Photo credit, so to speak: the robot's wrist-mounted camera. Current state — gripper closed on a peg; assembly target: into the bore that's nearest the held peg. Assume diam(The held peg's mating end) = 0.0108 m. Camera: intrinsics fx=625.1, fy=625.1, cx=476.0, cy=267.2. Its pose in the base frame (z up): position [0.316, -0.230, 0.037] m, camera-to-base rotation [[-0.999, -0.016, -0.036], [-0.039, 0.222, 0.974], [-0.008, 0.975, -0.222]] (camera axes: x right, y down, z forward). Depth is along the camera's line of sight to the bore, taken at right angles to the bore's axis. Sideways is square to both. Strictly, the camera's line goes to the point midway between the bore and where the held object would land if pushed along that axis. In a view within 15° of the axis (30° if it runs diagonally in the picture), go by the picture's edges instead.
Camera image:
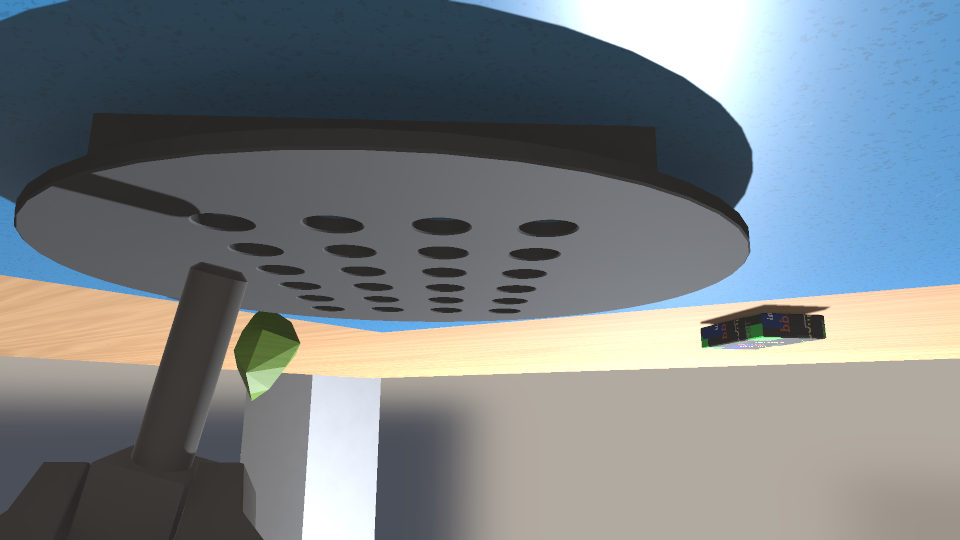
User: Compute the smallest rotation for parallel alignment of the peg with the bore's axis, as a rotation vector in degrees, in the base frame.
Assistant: [9, -15, 0]
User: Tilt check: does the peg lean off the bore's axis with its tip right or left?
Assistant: right
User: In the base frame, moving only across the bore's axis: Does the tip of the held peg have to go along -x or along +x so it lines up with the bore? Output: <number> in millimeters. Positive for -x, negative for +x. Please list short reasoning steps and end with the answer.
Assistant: Move right ≈ -0.6 mm, along [-0.94, 0.35, 0.00]
Move farther from the camera ≈ -1.4 mm, along [0.35, 0.94, 0.00]
x: -0.6 × -0.94 + -1.4 × 0.35 = 0.1 mm
So: -0.1
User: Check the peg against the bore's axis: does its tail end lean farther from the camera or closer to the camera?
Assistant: farther
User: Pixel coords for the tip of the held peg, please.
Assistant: (221, 267)
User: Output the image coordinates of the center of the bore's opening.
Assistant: (222, 222)
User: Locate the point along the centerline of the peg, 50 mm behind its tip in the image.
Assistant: (143, 522)
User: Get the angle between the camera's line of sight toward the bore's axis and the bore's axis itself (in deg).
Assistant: 75 deg
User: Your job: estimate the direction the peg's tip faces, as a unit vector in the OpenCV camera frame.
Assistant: [0.27, -0.96, 0.07]
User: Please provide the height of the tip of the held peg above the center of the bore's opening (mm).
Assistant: 8.5 mm
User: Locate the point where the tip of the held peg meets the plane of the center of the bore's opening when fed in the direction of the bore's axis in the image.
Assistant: (225, 225)
